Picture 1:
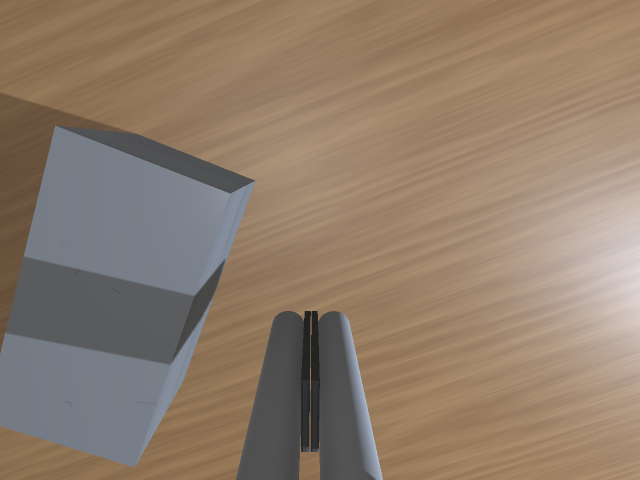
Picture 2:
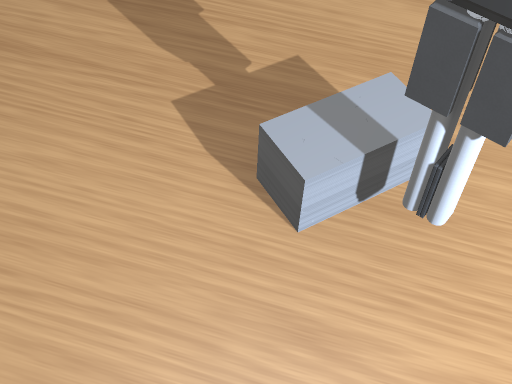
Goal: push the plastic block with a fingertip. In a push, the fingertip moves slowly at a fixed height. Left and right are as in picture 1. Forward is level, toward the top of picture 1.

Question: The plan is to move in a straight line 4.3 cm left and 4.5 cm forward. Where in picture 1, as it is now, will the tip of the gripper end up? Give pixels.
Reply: (151, 186)

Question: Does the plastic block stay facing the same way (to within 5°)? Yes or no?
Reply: No
